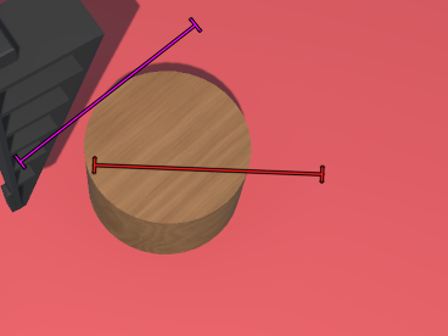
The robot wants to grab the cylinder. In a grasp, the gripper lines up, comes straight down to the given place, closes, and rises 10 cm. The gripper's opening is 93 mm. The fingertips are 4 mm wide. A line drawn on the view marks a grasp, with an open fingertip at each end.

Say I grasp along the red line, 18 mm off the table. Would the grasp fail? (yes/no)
yes
